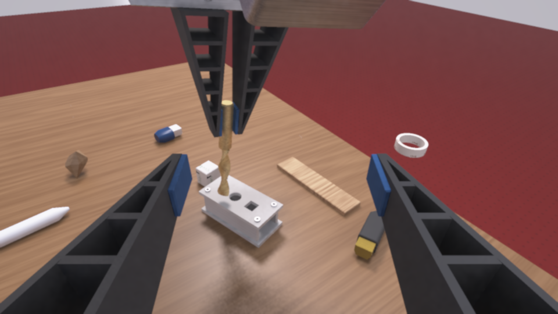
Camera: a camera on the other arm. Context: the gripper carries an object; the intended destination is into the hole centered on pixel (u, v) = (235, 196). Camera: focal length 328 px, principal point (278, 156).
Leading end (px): (223, 194)
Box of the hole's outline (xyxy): [229, 192, 241, 200]
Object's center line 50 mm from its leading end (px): (225, 142)
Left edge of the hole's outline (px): (229, 197)
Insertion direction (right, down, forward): [-0.02, 0.81, 0.58]
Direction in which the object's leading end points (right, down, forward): [-0.12, 0.83, 0.54]
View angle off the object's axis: 50 degrees
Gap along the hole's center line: 6.6 mm
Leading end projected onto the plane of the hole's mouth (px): (223, 199)
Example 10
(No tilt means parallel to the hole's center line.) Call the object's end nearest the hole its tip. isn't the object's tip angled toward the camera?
yes
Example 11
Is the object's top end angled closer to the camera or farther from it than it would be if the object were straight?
It's angled farther from the camera.
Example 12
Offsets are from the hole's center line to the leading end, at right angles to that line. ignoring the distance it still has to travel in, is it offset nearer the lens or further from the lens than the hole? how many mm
nearer the lens, 2.7 mm
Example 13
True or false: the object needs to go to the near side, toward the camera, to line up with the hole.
False
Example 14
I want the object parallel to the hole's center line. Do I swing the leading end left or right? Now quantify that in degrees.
Right, 6 degrees
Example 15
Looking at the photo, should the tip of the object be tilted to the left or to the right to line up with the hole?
To the right.
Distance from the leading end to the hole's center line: 10.1 mm
